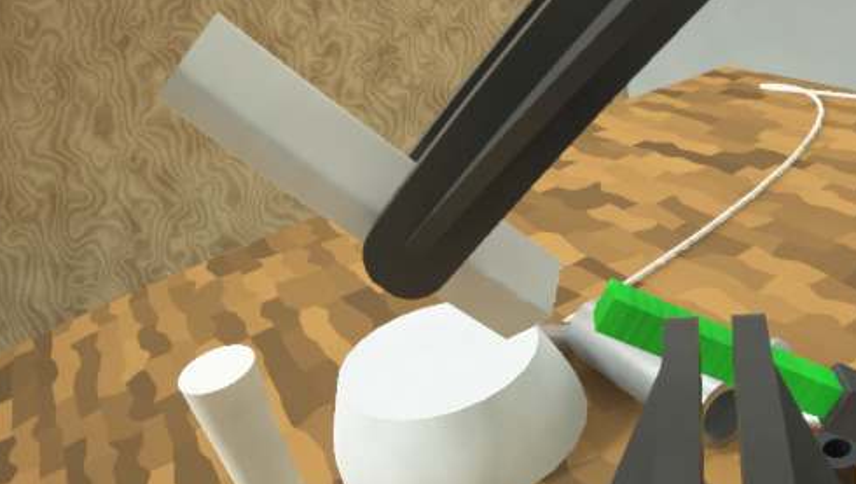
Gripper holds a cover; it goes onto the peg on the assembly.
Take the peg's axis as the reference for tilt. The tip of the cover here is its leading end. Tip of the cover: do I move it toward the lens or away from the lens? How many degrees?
Toward the lens, 16.2°

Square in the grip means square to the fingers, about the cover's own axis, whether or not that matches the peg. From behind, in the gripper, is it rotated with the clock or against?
with

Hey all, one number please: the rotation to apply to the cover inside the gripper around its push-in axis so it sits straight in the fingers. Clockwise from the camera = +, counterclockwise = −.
-25.8°

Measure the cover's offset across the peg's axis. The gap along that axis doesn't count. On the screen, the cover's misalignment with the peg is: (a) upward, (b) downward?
(b) downward

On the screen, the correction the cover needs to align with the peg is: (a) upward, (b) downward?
(a) upward

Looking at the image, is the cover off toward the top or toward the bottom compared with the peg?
It's off toward the bottom of the image.

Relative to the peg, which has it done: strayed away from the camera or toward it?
away

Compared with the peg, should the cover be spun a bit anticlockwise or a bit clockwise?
anticlockwise

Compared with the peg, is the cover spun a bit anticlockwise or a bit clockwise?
clockwise

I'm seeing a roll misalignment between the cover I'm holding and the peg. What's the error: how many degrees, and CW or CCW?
27.1° CW

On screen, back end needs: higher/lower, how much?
Lower, 9.8°
